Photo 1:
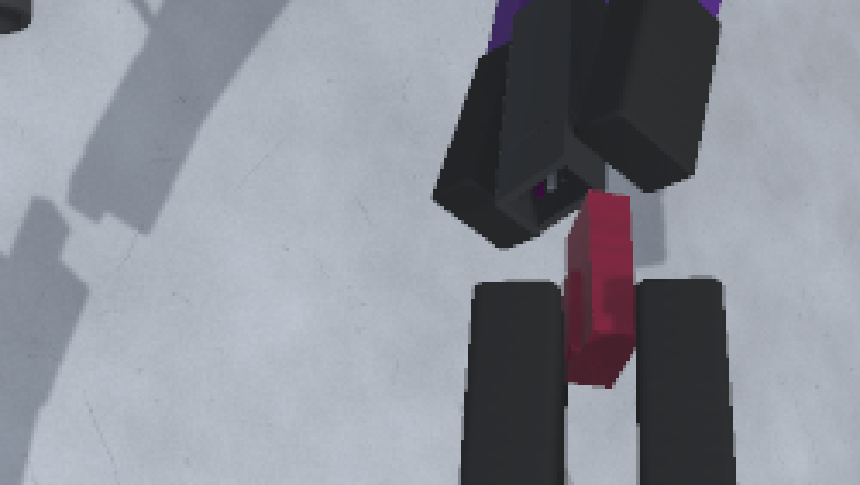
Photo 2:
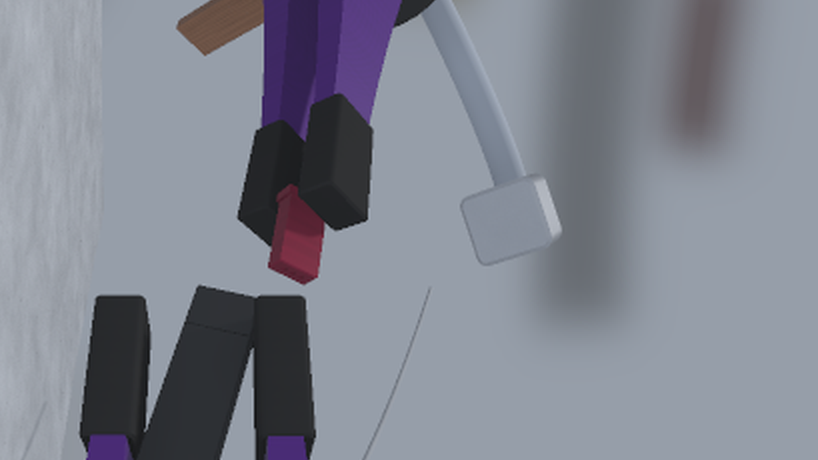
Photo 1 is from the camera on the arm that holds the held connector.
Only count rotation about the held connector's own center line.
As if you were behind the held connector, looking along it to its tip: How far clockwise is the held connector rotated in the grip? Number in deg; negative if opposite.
18
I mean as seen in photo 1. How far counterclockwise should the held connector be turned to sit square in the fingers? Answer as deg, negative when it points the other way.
18
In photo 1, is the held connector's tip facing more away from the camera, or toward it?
Away
